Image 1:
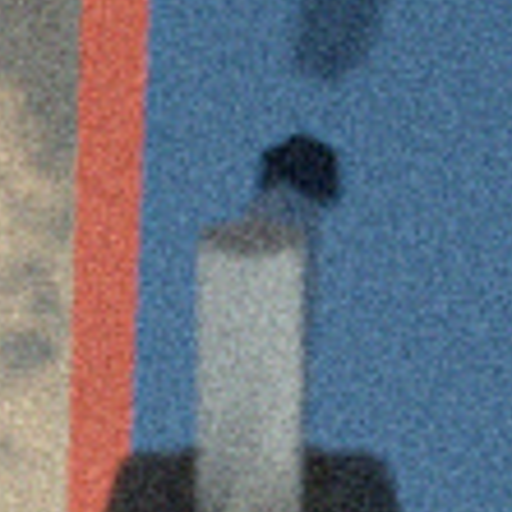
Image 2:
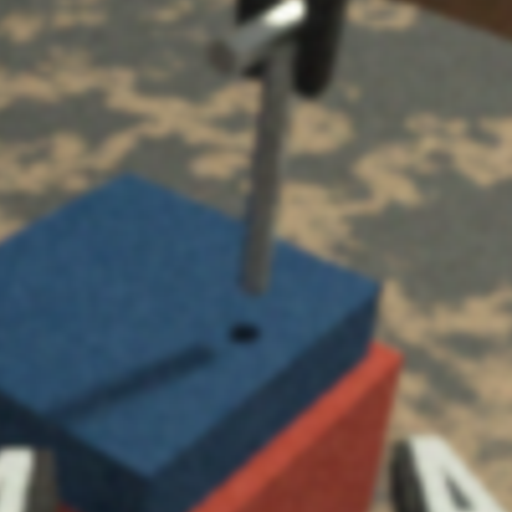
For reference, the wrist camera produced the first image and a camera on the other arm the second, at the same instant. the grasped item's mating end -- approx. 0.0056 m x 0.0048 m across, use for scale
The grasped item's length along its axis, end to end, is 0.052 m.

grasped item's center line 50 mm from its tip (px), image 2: (288, 17)
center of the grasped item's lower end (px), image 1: (283, 222)
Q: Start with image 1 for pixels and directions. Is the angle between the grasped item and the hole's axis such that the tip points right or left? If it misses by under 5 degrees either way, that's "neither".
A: neither
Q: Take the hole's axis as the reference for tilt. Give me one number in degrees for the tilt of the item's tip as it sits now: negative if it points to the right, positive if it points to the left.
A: -2°
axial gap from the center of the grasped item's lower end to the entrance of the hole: 10.3 mm
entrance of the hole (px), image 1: (301, 175)
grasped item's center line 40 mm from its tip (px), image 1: (256, 483)
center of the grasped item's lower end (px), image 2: (251, 288)
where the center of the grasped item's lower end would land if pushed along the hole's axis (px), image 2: (246, 337)
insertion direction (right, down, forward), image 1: [0.00, -0.38, 0.92]
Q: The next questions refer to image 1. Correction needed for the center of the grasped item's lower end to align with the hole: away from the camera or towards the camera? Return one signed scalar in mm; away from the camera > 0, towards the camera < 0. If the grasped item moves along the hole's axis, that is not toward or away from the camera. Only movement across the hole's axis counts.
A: 0.7
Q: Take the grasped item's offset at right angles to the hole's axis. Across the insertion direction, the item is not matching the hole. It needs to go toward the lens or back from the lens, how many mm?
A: Back from the lens, 0.7 mm.
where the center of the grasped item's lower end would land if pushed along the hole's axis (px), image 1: (282, 165)
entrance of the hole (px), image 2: (242, 332)
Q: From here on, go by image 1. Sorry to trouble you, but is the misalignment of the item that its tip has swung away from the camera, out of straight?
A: Yes
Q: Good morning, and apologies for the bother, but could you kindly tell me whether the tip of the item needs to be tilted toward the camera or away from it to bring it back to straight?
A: Toward
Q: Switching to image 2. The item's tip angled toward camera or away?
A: away
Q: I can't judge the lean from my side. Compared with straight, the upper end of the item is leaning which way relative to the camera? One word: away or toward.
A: toward
